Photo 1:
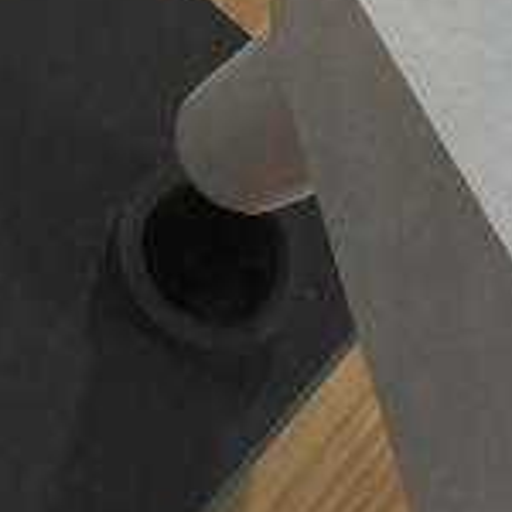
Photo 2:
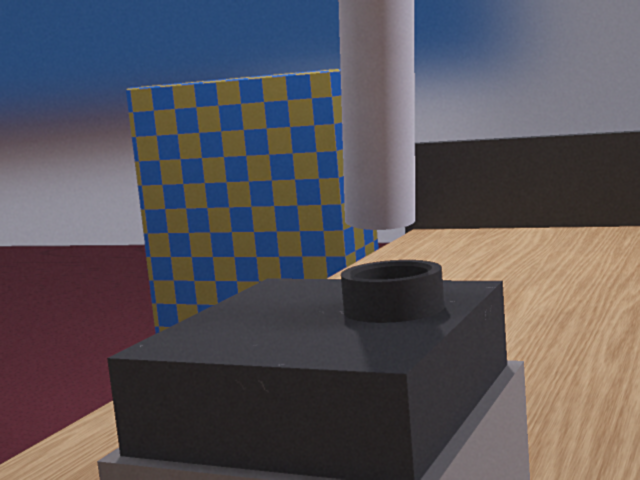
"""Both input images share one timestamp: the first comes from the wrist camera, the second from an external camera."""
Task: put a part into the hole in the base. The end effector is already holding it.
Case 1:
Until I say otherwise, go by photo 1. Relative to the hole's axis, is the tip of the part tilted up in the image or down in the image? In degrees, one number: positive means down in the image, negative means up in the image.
-8

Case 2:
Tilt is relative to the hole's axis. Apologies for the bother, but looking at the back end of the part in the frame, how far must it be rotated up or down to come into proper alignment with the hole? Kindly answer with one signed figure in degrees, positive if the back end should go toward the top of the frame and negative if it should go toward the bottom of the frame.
+8°

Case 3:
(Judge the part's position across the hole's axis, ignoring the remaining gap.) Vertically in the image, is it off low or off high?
High

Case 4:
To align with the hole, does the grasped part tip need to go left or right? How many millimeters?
Left, 4.5 mm
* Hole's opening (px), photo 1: [212, 249]
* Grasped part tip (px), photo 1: [244, 141]
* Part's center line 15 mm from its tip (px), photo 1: [268, 126]
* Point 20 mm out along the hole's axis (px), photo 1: [239, 220]
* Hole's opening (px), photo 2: [390, 270]
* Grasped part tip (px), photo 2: [379, 220]
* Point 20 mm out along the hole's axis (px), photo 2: [385, 203]
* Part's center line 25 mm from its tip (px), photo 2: [378, 140]
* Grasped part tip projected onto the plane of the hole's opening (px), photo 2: [383, 261]
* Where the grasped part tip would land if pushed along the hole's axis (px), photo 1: [227, 163]
